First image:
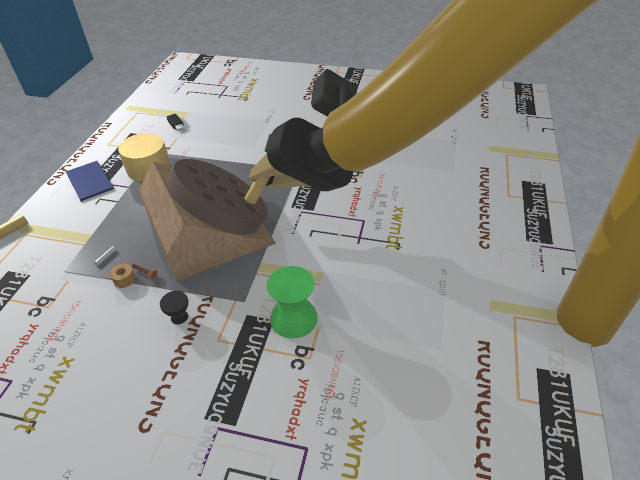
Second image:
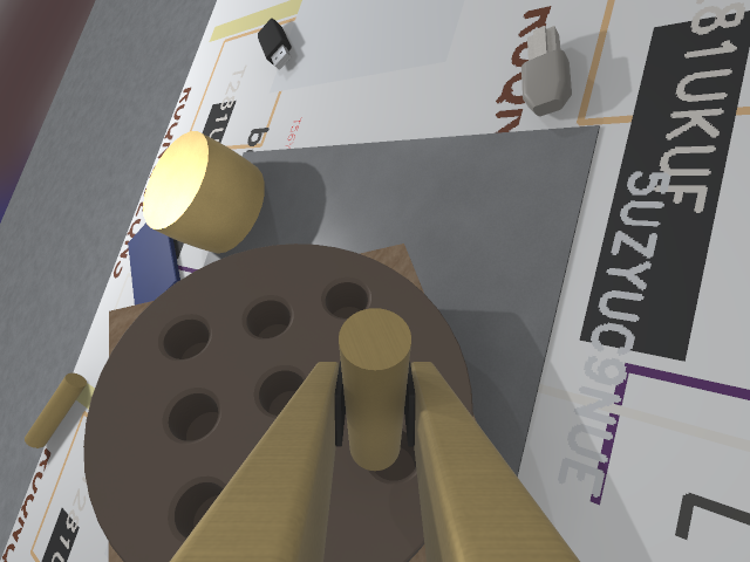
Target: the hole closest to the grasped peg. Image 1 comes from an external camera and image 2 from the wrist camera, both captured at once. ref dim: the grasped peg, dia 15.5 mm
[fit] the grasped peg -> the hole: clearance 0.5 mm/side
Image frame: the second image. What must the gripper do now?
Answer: Tilt the grasped peg's tail end 4.9° towards the camera, pivoting on its tip. Shift the grasped peg 5.9 mm right. Then slide it straight in.
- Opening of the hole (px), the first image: (251, 207)
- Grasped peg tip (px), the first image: (249, 200)
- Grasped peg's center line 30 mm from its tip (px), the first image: (261, 180)
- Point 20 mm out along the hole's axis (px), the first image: (258, 194)
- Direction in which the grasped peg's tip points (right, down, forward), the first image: [-0.51, 0.81, 0.29]
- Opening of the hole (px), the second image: (393, 452)
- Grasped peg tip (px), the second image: (374, 445)
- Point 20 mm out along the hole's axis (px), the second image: (395, 433)
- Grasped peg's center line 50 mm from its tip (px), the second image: (375, 364)
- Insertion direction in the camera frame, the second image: [0.00, 0.56, 0.83]
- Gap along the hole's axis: 7.7 mm
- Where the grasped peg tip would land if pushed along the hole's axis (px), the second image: (374, 452)
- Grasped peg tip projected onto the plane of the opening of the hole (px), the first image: (246, 205)
